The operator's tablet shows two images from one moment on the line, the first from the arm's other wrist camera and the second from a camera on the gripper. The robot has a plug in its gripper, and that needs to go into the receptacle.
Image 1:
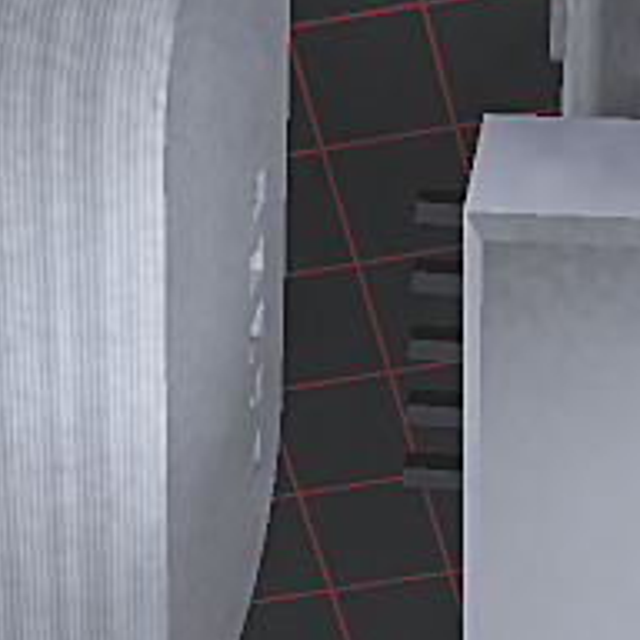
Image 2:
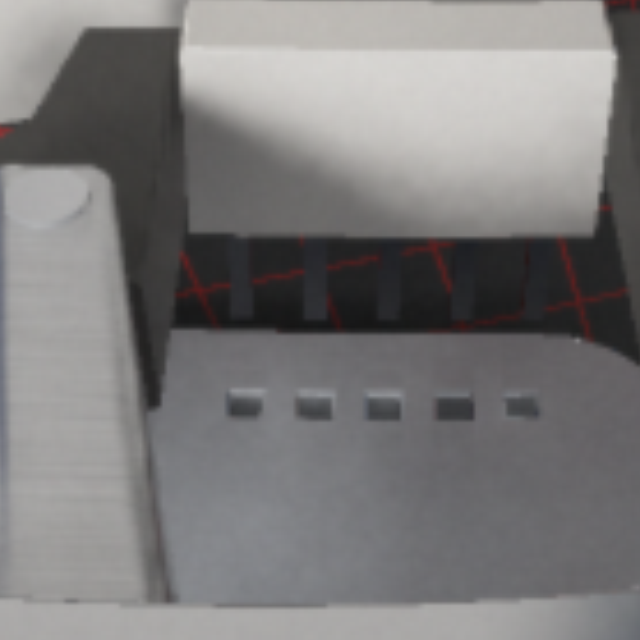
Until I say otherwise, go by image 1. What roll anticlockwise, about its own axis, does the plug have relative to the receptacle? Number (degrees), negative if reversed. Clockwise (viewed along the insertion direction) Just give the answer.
0.0
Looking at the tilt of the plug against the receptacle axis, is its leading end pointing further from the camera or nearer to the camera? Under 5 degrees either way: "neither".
neither
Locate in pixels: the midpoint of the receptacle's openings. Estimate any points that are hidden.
(256, 331)
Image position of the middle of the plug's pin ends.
(410, 341)
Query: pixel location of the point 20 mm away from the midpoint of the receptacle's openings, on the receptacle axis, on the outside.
(568, 357)
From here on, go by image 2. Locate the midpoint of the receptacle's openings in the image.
(384, 406)
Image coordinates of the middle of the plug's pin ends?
(387, 313)
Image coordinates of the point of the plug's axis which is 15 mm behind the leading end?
(393, 153)
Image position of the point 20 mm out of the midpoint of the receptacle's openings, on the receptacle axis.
(392, 211)
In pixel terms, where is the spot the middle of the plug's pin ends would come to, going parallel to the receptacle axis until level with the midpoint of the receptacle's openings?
(384, 403)
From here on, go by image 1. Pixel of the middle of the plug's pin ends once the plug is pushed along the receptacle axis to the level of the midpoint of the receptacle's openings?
(257, 328)
